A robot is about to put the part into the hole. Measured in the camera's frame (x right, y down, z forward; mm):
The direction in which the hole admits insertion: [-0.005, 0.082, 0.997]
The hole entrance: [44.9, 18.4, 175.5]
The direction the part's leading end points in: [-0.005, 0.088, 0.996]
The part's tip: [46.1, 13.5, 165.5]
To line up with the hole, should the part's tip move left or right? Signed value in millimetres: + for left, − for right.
1.2

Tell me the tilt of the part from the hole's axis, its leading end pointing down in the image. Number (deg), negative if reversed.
0.3

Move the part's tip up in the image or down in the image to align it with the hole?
Down
